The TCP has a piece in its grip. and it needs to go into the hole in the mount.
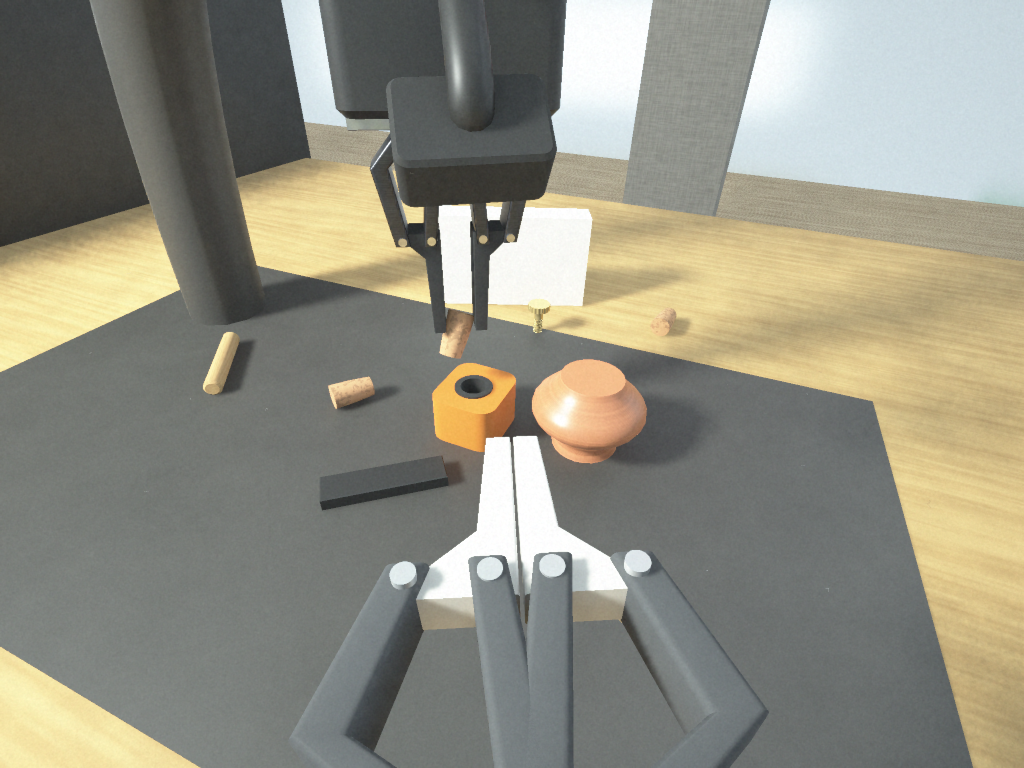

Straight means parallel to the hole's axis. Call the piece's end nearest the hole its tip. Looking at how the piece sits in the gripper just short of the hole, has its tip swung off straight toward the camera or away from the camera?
Its tip has swung 25° toward the camera.

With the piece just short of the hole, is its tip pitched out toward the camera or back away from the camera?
Out toward the camera

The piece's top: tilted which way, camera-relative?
Away from the camera.

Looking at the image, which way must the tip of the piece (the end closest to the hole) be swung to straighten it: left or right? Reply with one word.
right

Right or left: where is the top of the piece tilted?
right

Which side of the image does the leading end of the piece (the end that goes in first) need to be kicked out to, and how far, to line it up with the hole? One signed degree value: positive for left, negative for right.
-18°

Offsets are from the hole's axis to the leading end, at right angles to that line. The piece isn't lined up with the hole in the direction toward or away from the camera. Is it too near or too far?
Too far

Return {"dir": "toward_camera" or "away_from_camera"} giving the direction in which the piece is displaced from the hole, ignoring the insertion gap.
{"dir": "away_from_camera"}

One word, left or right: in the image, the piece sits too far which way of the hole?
left

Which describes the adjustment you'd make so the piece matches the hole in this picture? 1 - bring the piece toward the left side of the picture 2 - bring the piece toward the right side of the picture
2
